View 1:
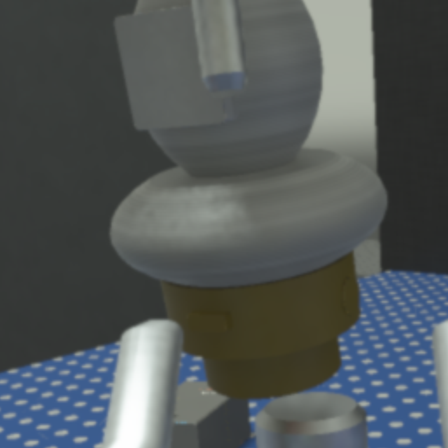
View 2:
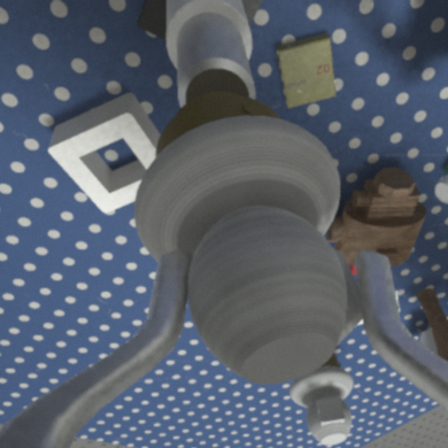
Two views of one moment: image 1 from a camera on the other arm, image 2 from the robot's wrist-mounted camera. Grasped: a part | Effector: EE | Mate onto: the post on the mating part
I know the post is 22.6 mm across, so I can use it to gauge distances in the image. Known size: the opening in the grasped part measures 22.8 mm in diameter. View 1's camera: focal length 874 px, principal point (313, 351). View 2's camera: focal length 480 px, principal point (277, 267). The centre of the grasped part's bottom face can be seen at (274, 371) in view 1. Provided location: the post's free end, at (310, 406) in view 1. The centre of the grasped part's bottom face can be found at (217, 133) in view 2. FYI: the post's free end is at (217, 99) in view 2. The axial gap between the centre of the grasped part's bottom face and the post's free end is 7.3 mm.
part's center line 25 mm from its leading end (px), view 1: (255, 250)
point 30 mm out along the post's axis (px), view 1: (301, 257)
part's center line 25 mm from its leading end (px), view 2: (235, 191)
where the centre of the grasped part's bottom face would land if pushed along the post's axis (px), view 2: (215, 120)
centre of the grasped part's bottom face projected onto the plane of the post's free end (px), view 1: (276, 405)

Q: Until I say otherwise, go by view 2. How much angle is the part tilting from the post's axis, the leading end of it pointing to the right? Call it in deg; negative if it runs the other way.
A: -6

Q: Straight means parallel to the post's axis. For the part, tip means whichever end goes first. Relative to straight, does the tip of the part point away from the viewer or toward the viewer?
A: toward

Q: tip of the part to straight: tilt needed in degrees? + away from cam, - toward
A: +5°

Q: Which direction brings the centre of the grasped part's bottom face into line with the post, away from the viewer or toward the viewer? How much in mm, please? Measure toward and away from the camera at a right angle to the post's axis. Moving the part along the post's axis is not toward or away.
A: toward, 6.7 mm
